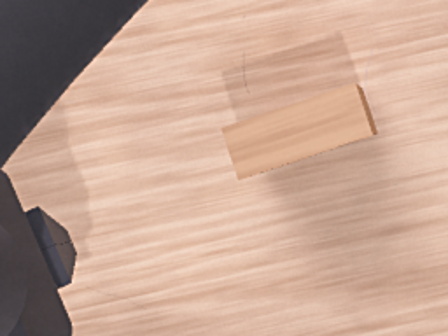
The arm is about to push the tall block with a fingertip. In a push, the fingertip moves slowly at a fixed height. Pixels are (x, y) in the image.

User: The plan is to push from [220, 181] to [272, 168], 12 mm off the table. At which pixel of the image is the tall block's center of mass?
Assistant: [305, 131]

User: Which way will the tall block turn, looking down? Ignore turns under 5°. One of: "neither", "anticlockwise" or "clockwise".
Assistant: anticlockwise
